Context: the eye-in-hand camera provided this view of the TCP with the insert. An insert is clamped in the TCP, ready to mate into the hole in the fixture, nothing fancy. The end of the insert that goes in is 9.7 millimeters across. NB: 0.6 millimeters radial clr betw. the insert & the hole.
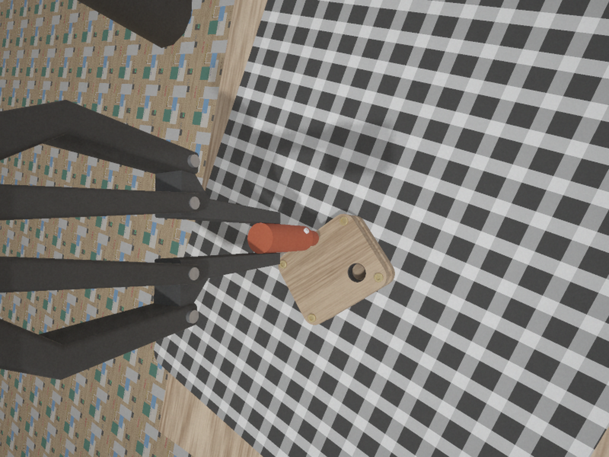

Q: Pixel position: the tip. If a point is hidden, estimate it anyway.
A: (312, 238)

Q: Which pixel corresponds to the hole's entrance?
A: (356, 272)

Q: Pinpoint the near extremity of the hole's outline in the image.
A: (365, 272)

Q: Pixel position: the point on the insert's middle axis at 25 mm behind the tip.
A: (292, 238)

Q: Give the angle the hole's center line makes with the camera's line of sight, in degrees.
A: 20.5

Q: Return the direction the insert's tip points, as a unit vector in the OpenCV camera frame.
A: [0.47, 0.02, 0.88]

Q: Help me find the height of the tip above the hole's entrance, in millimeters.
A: 8.7

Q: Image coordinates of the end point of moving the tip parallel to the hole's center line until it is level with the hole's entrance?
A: (318, 238)

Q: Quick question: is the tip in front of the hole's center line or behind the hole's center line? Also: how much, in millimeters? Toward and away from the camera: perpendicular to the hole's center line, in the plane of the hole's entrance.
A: 23.3 mm behind

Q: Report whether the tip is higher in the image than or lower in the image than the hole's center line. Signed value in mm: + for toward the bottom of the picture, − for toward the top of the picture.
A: -24.1

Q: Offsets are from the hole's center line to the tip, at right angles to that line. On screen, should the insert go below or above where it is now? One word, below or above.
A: below
